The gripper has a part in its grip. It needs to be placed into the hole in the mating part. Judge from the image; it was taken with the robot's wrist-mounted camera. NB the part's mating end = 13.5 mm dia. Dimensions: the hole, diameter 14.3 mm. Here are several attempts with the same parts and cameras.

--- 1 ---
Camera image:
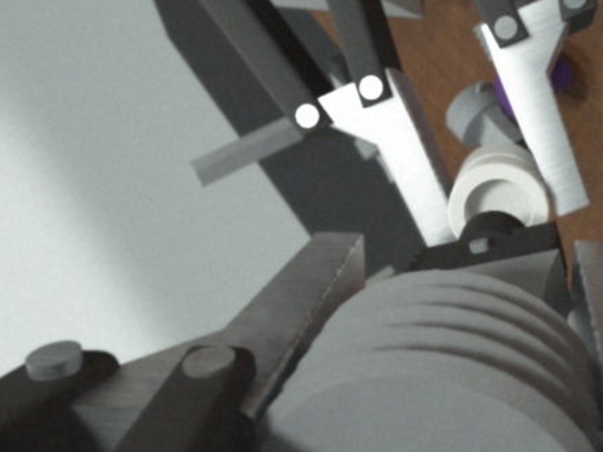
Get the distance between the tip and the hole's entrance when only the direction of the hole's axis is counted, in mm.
12.4

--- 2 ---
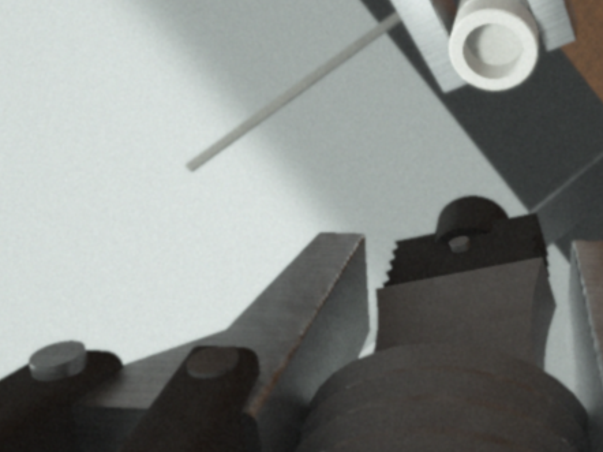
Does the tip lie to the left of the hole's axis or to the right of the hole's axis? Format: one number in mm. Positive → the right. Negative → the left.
1.3
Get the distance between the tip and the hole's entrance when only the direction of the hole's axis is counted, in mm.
48.4

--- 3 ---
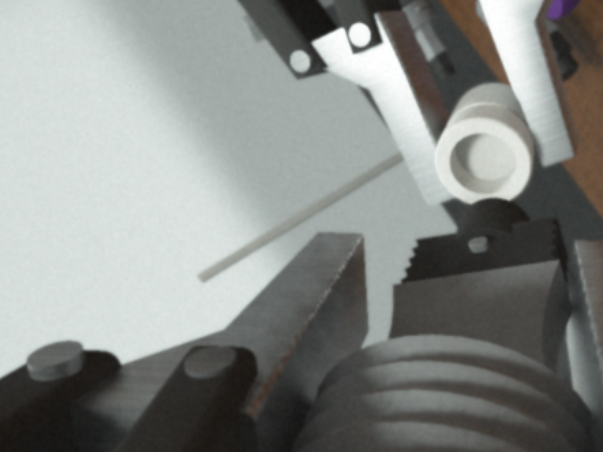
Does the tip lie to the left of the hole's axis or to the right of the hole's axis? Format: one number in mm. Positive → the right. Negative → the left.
5.8
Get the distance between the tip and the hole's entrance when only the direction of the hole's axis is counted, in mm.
20.5

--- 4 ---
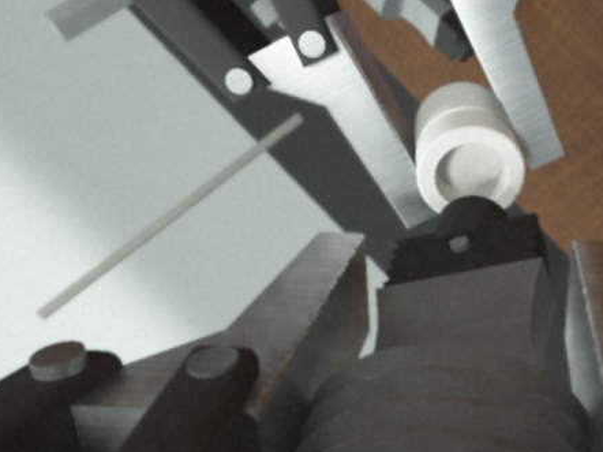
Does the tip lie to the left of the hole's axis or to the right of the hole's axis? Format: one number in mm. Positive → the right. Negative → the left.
-1.2
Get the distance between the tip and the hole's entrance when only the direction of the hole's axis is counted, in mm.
8.4
